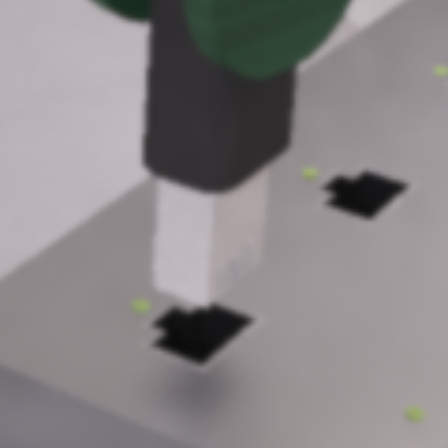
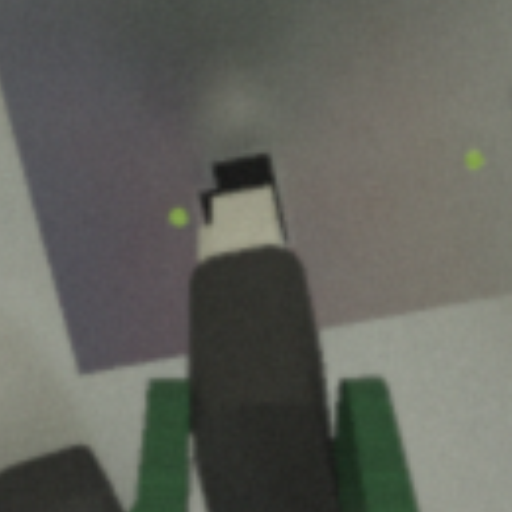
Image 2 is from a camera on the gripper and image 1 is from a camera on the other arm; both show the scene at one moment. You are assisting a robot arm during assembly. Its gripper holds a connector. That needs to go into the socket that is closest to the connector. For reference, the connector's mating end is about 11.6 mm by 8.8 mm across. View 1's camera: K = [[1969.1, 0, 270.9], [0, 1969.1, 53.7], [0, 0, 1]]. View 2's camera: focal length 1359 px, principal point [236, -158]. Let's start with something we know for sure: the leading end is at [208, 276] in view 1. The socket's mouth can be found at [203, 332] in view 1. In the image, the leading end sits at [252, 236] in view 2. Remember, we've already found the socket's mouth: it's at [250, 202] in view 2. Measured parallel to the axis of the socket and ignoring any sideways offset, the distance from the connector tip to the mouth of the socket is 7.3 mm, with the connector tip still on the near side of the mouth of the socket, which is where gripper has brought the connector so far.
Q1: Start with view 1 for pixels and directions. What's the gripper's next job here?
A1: It's lined up and straight, so push it straight in.
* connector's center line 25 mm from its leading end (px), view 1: [223, 72]
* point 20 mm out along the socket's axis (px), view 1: [216, 174]
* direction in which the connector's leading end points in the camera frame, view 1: [-0.08, 0.90, 0.42]
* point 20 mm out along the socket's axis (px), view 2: [256, 305]
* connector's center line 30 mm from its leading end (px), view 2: [262, 420]
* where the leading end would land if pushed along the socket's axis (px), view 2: [250, 202]
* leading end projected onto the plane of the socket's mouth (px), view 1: [203, 332]
